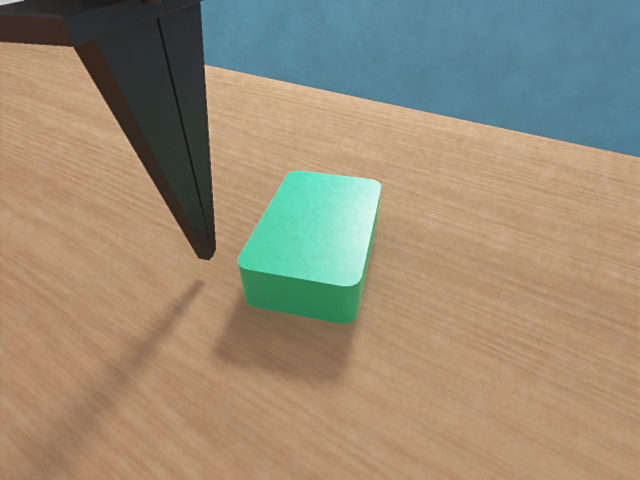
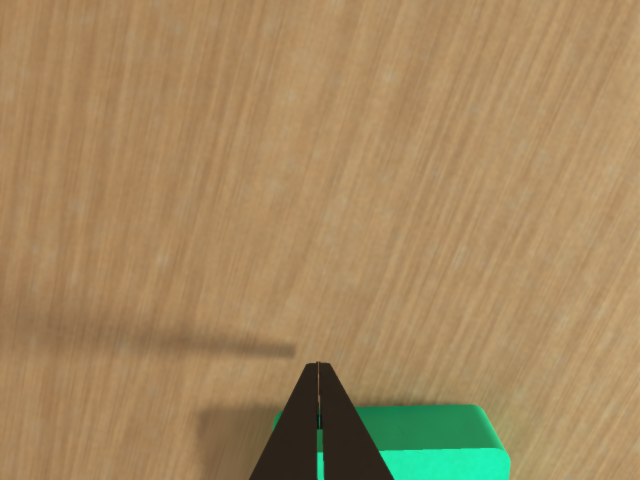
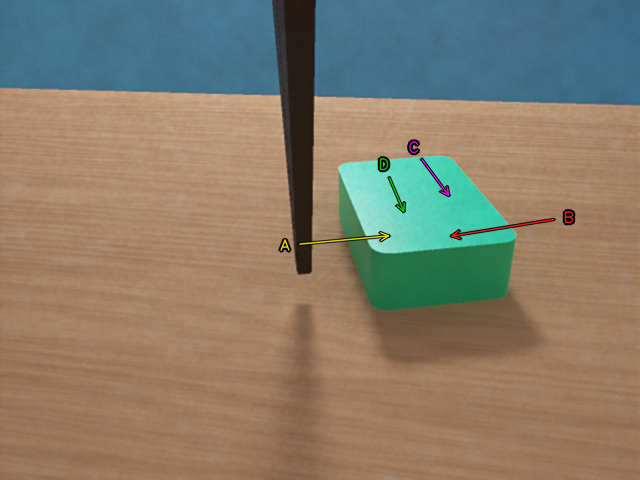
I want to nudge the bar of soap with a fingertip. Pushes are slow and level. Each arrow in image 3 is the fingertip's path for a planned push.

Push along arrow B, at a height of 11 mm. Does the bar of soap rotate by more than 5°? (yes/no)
yes
